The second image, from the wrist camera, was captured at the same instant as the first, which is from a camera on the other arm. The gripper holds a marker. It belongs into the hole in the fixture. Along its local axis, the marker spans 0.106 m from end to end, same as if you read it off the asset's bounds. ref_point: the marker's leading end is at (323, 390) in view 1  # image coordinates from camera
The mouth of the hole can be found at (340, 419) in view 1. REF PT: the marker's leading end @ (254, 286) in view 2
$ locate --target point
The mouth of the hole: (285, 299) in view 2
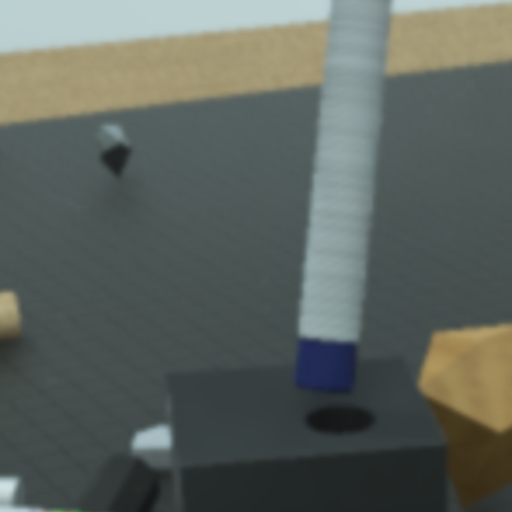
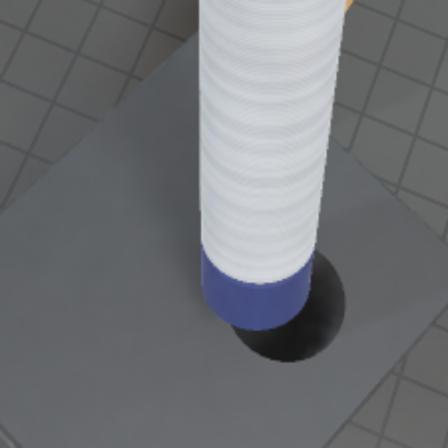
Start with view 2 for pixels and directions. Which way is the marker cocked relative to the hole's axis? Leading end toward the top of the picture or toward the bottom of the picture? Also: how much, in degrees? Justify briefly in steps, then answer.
Leading end at (254, 286)
30 mm back along its center line: (264, 117)
If it were straight, that would be at (308, 220)
The difference has a component of 108.7 px toward the top of the picture
At about 10.59 px/mm, that's 108.7 / 10.59 = 10.3 mm
Its rear end leans asin(10.3 / 30) = 20° that way, so its leading end points toward the bottom of the picture
=> 20 degrees down

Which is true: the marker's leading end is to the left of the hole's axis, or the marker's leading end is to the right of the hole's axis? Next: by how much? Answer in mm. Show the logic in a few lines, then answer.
Leading end at (254, 286), hole at (285, 299)
Gap along the axis ≈ 5.2 mm
Pushed straight in, it lands at (248, 294)
Its miss has a component of 37.2 px to the left
Scale that way ≈ 8.44 px/mm
Offset = 37.2 / 8.44 = 4.4 mm
=> 4.4 mm left

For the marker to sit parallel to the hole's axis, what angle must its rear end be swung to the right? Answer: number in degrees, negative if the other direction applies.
6

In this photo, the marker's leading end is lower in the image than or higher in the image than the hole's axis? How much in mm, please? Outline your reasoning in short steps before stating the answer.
Leading end at (254, 286), hole at (285, 299)
Gap along the axis ≈ 5.2 mm
Pushed straight in, it lands at (248, 294)
Its miss has a component of 3.9 px toward the top of the picture
Scale that way ≈ 8.57 px/mm
Offset = 3.9 / 8.57 = 0.5 mm
=> 0.5 mm higher
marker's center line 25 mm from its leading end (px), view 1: (335, 268)
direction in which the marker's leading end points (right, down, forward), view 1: [-0.11, 0.99, 0.11]
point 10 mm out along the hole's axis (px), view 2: (302, 282)
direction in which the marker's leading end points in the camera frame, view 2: [0.01, 0.67, 0.74]
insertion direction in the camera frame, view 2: [-0.10, 0.37, 0.92]
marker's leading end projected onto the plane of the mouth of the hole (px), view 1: (324, 413)
